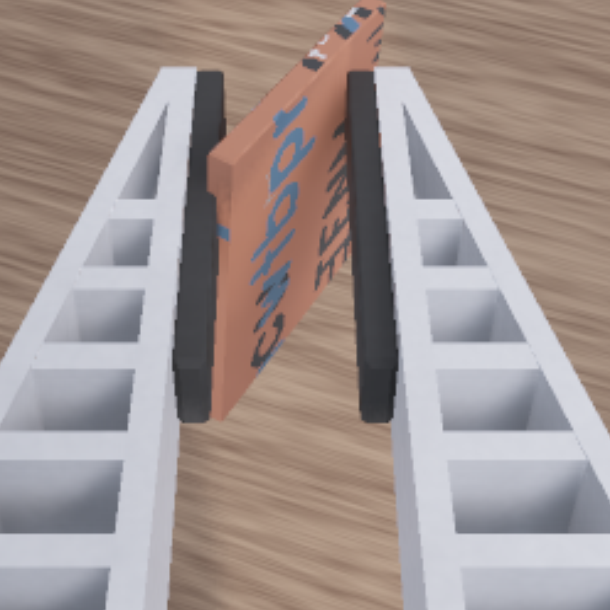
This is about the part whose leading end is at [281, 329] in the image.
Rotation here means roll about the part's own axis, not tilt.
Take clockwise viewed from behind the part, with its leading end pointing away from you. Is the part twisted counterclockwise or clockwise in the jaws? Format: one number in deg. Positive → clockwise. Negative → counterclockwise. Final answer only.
31
